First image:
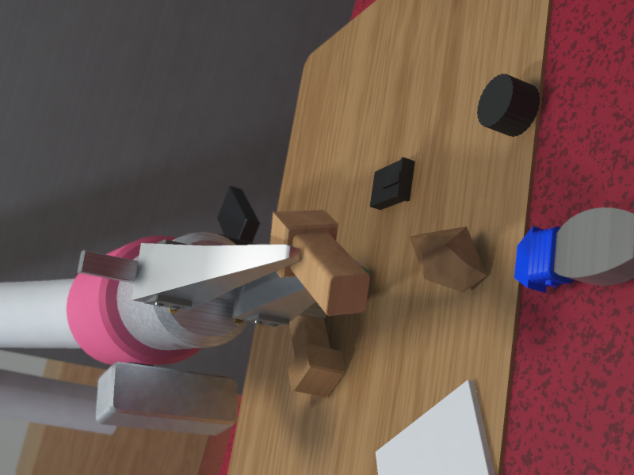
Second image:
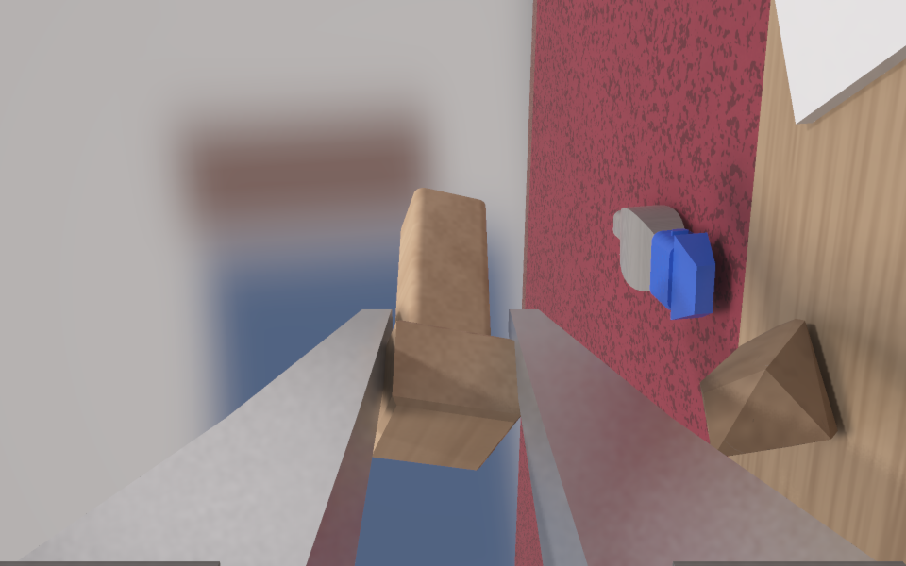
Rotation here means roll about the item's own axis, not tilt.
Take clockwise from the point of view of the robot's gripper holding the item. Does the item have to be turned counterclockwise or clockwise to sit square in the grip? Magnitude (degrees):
counterclockwise, 17°
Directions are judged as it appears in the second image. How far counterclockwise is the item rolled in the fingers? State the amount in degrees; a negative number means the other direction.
-17
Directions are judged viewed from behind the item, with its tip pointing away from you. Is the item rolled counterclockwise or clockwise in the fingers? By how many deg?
clockwise, 17°
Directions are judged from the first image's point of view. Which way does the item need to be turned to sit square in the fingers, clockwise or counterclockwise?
clockwise
